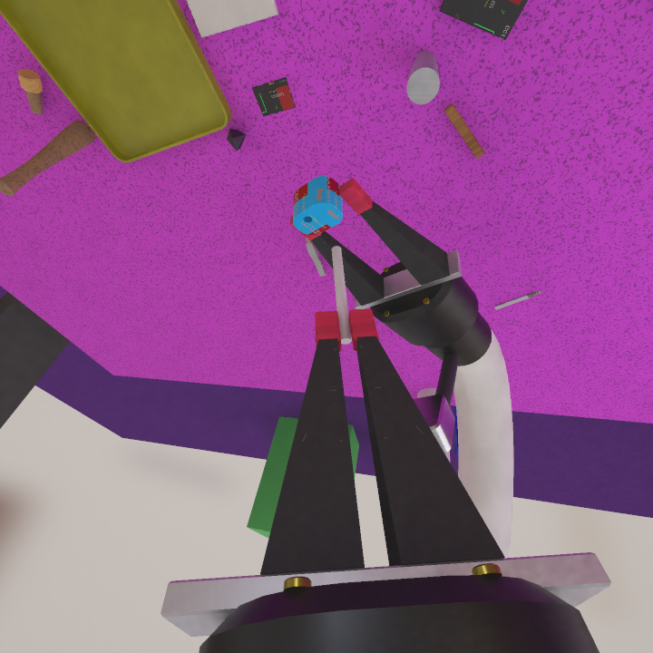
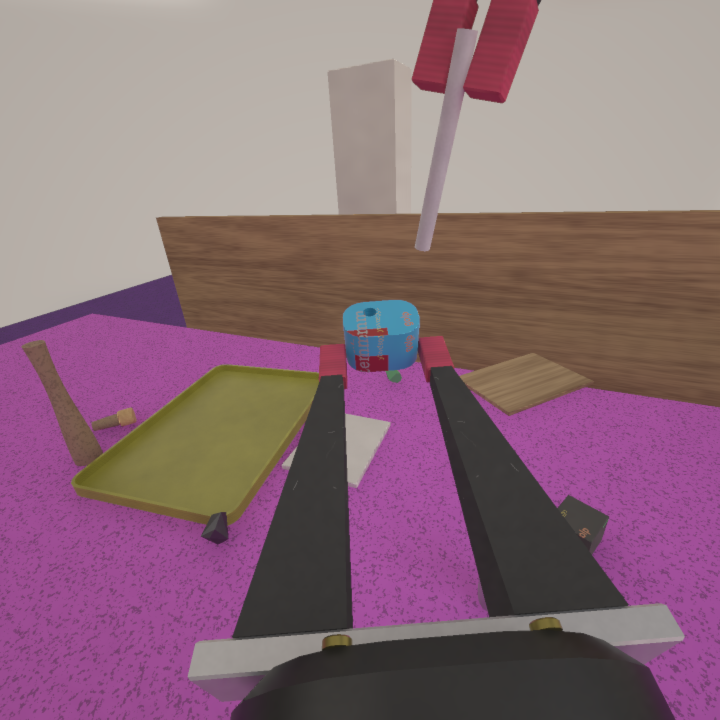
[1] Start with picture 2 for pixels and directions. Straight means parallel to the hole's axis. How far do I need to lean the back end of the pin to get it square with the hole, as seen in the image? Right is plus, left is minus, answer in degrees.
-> -8°
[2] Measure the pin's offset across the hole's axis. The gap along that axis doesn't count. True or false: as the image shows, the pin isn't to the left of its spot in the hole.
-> True
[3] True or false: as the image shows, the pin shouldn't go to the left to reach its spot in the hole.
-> False
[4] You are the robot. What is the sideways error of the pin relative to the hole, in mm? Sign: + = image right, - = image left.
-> +18.8 mm
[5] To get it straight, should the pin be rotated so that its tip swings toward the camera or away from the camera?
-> Away from the camera
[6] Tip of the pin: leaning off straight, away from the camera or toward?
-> Toward
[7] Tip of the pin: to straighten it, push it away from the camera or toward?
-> Away
